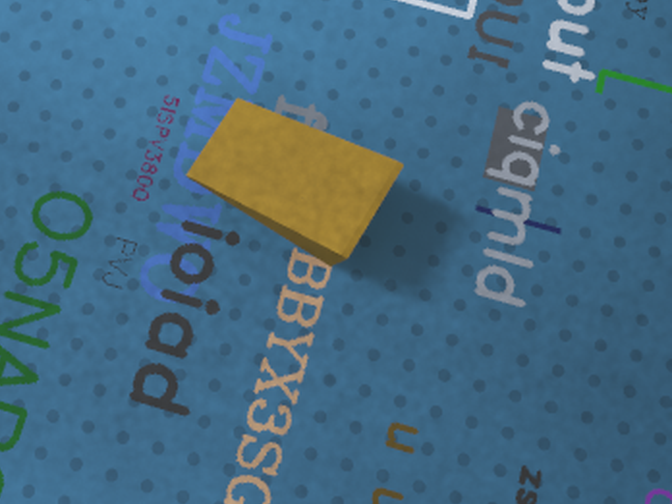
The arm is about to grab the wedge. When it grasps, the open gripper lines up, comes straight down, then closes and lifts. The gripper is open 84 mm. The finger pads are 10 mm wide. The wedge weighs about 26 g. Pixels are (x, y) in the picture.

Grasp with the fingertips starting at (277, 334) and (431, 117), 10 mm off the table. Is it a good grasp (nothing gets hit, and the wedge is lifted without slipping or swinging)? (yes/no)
yes
